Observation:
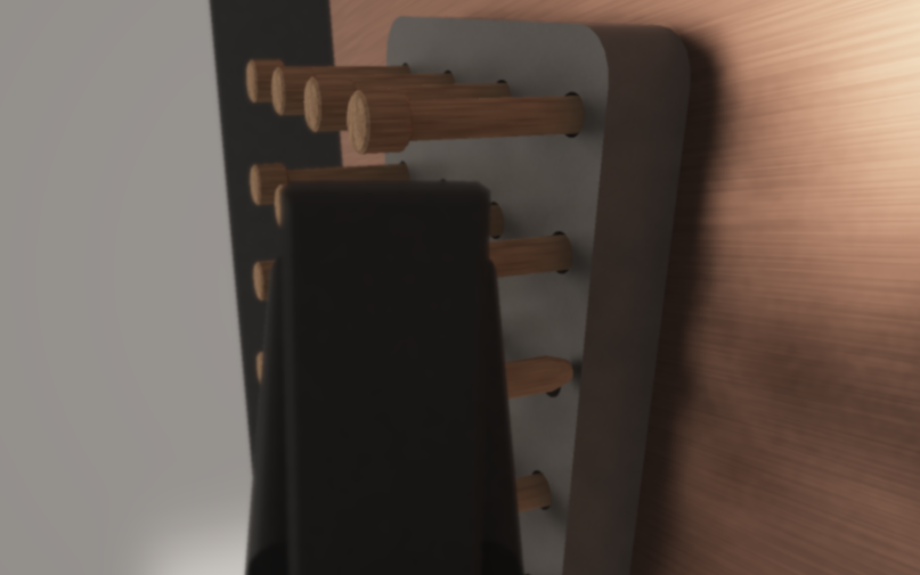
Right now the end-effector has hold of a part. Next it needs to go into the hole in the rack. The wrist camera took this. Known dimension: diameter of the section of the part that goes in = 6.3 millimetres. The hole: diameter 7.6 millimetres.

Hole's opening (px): (549, 377)
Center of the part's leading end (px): (567, 370)
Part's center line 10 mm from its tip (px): (514, 379)
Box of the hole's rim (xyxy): [538, 356, 561, 397]
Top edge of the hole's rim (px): (545, 356)
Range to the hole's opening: 15.6 cm
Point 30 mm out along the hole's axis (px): (399, 402)
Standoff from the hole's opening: 1.3 mm
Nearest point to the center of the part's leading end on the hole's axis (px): (543, 378)
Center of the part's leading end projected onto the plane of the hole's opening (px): (574, 368)
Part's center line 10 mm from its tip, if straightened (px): (517, 378)

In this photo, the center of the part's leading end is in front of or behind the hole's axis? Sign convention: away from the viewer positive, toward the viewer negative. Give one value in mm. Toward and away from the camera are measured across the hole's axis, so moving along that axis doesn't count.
-8.6

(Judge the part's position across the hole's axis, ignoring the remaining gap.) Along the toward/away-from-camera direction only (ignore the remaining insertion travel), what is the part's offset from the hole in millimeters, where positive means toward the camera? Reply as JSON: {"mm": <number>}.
{"mm": 8.6}

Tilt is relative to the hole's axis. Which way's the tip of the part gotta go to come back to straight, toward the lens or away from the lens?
Away

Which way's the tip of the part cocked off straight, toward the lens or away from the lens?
Toward
